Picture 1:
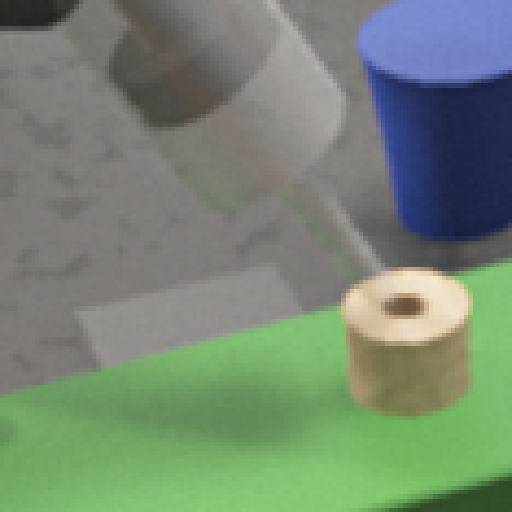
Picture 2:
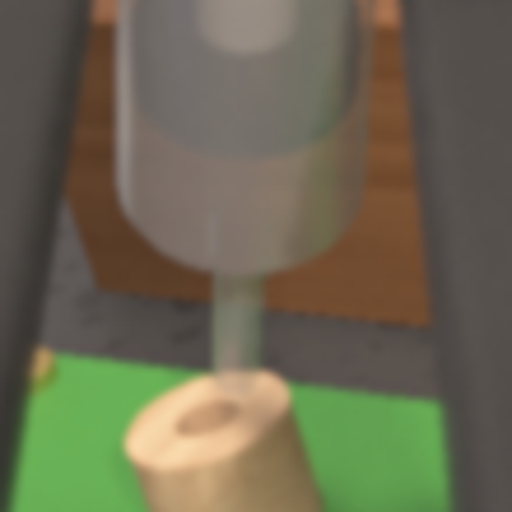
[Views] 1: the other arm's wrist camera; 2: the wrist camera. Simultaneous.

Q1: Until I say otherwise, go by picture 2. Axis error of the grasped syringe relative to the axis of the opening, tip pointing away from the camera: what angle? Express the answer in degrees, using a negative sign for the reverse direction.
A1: 26

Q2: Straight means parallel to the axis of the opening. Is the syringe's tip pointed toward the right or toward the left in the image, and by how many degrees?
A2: Toward the left, 13°

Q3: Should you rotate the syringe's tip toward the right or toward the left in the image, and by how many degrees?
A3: Toward the right, 13°

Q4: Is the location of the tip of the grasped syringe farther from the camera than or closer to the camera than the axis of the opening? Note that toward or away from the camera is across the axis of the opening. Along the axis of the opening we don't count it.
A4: closer

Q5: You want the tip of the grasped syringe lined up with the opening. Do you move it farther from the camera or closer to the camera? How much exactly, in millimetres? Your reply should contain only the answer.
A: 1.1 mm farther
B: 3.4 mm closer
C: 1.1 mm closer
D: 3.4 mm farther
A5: A
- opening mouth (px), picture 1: [406, 306]
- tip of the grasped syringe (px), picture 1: [384, 297]
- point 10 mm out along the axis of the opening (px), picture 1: [401, 228]
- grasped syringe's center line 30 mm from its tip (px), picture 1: [230, 96]
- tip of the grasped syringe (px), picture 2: [235, 379]
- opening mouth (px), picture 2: [207, 418]
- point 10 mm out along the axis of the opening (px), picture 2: [170, 309]
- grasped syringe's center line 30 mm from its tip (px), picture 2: [243, 112]
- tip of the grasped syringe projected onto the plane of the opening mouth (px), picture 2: [246, 411]
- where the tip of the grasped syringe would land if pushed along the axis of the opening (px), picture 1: [386, 320]

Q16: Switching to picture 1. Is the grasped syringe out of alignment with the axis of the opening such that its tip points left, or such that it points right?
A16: right

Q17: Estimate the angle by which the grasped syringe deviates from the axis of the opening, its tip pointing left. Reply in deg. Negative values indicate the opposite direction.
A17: -29
